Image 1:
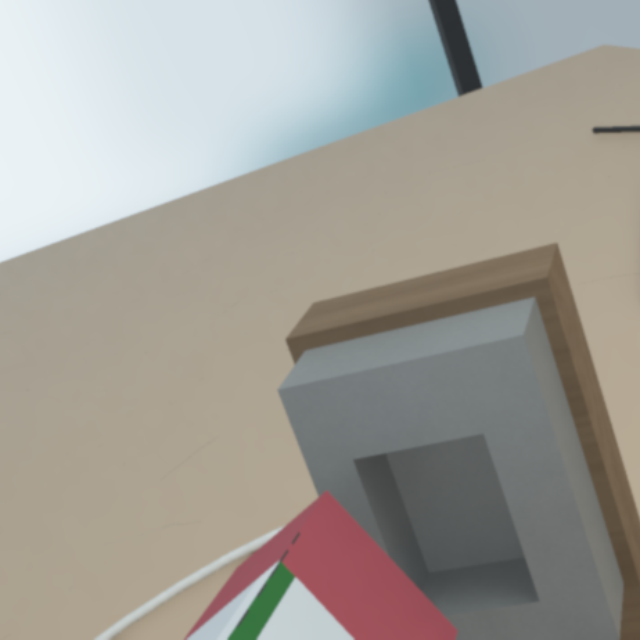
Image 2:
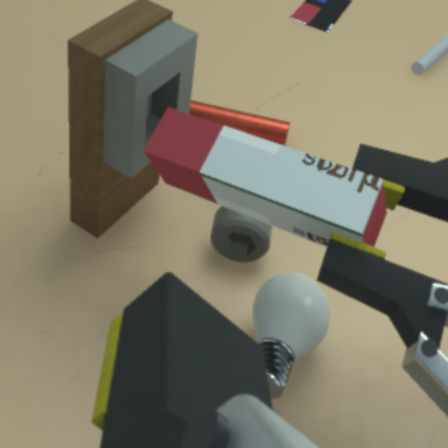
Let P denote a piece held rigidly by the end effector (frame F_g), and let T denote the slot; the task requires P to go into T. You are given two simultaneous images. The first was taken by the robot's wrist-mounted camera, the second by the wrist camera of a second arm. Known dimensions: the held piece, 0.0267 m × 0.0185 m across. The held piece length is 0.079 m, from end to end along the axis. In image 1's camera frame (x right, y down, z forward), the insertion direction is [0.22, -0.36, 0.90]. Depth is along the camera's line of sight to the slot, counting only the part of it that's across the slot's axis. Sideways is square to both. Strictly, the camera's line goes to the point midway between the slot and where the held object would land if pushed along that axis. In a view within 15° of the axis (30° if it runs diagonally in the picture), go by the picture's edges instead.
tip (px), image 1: (345, 598)
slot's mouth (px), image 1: (446, 530)
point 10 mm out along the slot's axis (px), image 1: (434, 569)
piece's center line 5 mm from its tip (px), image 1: (337, 615)
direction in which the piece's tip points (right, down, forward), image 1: [0.20, -0.22, 0.95]
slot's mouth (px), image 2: (162, 112)
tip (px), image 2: (166, 146)
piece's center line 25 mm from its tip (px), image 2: (226, 168)
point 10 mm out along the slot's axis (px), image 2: (183, 123)
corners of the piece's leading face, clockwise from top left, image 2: (168, 106), (188, 141), (165, 183), (143, 150)
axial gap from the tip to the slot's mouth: 12.4 mm
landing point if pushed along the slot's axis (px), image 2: (140, 131)
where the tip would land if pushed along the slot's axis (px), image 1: (366, 550)
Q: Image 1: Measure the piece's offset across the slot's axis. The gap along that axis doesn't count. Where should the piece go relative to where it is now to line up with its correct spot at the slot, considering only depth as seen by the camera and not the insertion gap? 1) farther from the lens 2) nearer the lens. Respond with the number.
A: 2
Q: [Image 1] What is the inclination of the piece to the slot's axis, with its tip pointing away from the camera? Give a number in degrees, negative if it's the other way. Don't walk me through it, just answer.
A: 9
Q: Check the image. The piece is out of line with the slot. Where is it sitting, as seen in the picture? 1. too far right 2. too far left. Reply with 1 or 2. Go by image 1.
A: 2
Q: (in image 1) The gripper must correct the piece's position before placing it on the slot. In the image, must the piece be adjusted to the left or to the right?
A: To the right
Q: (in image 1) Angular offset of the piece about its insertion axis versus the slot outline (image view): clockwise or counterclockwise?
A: counterclockwise
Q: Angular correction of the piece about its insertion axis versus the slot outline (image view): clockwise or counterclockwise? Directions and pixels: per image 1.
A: clockwise
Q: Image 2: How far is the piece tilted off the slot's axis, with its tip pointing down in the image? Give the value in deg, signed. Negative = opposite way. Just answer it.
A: 8
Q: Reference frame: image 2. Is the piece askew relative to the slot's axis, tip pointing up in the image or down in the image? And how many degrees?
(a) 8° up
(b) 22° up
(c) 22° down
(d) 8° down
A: d
